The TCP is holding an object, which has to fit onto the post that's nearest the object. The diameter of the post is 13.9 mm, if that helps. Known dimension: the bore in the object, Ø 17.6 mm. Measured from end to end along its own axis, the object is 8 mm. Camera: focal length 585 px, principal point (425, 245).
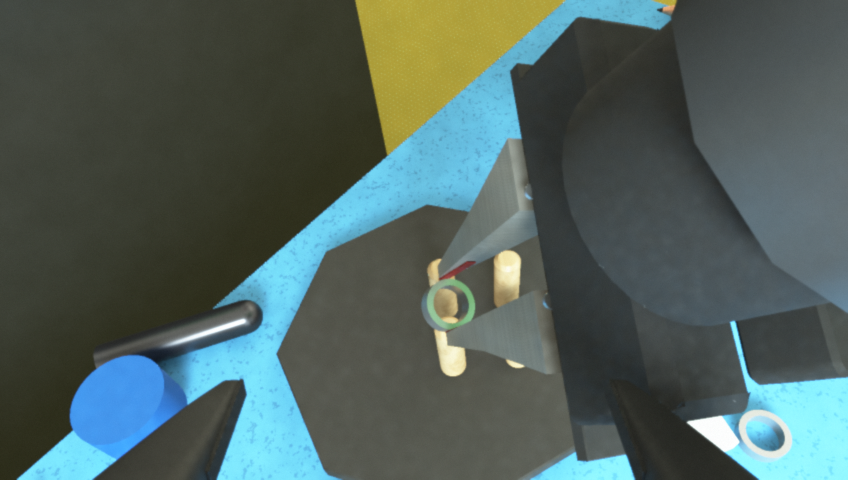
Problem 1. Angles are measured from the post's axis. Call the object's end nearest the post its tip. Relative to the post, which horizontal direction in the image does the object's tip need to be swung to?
Right
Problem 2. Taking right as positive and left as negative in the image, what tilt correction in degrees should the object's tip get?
23°
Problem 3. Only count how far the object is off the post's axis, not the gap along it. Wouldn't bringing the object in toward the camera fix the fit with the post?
Yes
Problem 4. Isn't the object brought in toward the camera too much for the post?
No
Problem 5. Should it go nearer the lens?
Yes
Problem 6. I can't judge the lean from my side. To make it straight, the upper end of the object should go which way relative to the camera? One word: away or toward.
away
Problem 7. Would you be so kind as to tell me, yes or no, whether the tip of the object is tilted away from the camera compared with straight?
Yes
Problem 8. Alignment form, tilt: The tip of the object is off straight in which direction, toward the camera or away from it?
The tip is off straight by 22° away from the camera.
